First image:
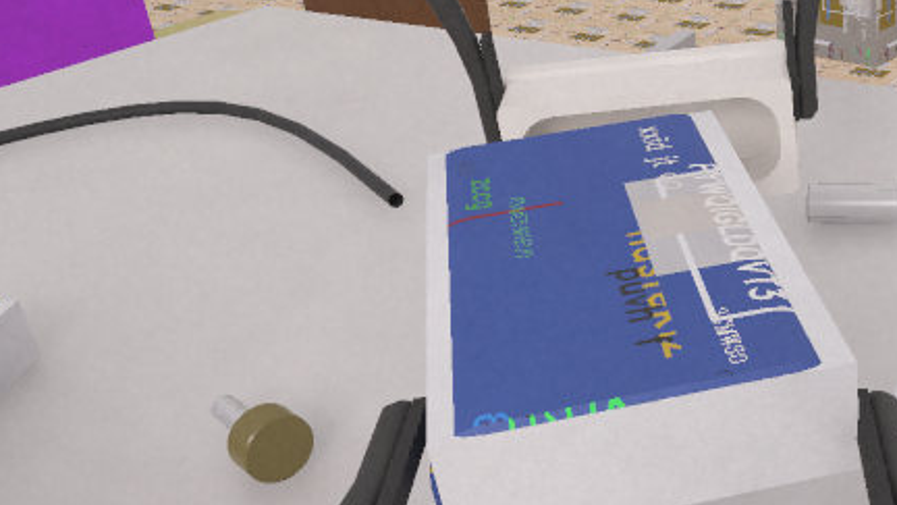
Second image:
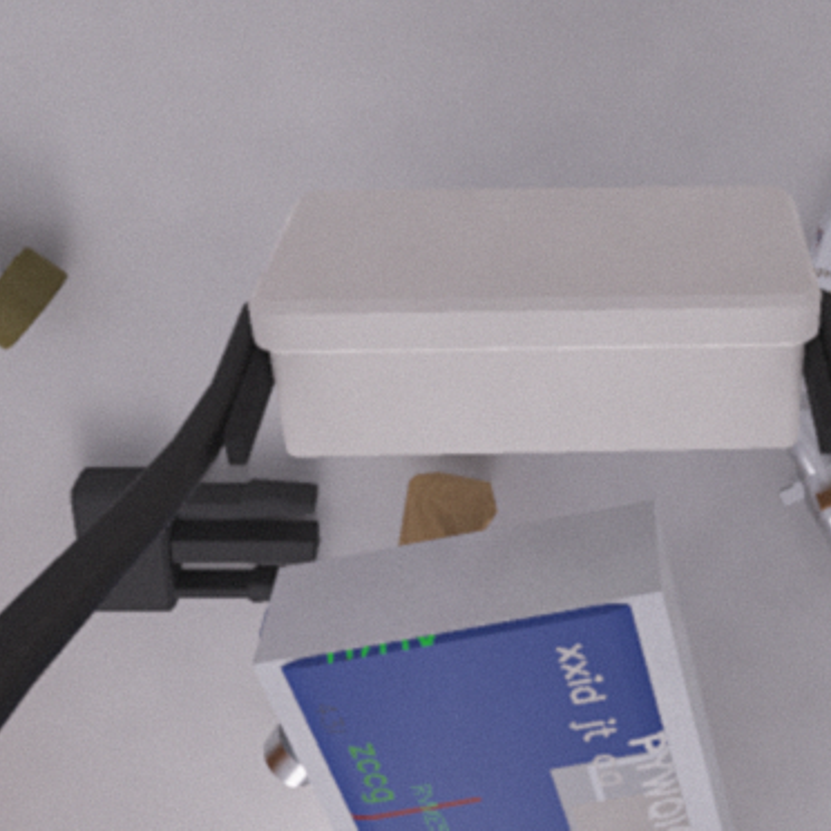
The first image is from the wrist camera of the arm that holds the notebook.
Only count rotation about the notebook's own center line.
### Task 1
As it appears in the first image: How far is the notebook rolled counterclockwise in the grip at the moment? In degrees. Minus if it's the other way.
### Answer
5
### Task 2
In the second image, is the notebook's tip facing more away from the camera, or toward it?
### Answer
toward
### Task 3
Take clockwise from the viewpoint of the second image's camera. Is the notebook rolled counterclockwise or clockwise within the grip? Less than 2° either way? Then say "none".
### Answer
clockwise
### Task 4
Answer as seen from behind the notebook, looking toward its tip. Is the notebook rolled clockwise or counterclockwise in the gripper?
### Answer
counterclockwise
